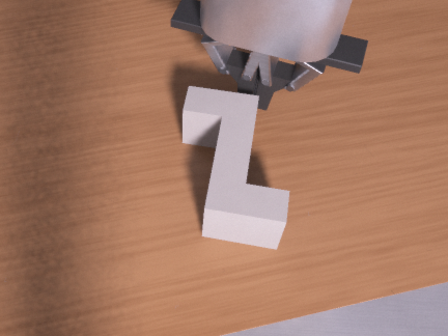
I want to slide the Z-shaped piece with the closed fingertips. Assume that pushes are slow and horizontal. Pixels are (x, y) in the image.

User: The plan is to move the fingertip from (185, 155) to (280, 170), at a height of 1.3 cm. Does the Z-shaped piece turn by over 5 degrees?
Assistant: Yes.
